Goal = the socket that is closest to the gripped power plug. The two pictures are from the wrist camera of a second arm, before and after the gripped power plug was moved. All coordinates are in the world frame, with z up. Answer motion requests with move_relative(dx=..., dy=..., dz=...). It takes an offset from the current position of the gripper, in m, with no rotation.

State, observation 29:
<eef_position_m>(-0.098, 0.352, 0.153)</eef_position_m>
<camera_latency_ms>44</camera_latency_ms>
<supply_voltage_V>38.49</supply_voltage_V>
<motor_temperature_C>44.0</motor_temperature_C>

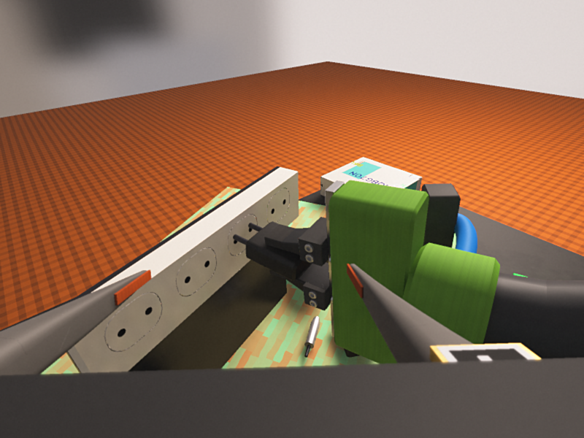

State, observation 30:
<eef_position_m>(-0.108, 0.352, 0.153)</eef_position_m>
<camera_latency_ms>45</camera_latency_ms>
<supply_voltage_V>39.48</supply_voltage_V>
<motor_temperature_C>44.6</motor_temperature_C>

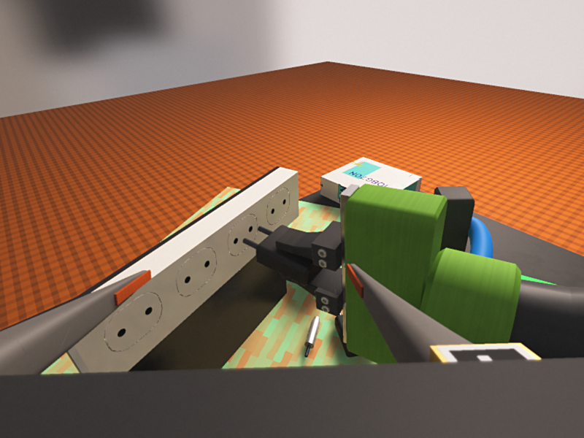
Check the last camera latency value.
45 ms
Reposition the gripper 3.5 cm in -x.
move_relative(dx=-0.035, dy=0.000, dz=0.000)
